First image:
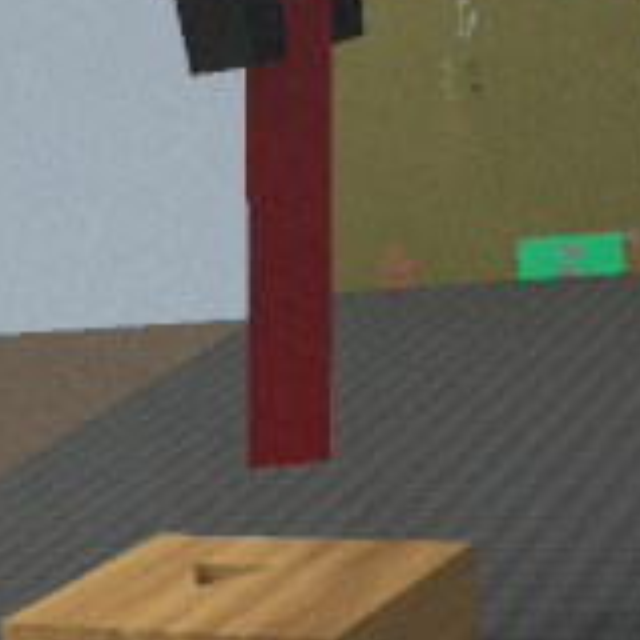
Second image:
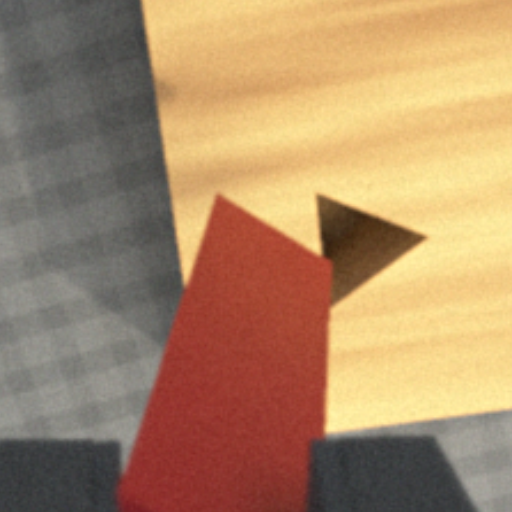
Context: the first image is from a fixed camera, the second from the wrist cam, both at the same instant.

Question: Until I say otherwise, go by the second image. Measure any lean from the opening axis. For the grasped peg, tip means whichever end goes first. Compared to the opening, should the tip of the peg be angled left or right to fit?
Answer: Left.
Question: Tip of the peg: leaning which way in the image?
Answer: Right
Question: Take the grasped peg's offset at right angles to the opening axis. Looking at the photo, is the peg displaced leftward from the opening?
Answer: Yes
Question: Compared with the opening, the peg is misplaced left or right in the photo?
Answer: Left
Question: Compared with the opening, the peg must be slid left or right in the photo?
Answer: Right
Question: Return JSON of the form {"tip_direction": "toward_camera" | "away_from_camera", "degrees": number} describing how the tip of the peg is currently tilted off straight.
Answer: {"tip_direction": "away_from_camera", "degrees": 3.4}
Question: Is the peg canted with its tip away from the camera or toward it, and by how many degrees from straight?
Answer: Tip away from the camera, 3.4°
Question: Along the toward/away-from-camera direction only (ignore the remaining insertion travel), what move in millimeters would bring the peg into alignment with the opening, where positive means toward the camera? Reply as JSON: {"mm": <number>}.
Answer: {"mm": -10.5}
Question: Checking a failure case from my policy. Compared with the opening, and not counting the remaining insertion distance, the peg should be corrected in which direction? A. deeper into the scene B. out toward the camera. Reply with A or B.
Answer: A
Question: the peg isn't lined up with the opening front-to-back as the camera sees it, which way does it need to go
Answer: back, away from the camera
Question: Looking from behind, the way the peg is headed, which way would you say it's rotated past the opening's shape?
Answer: Clockwise.
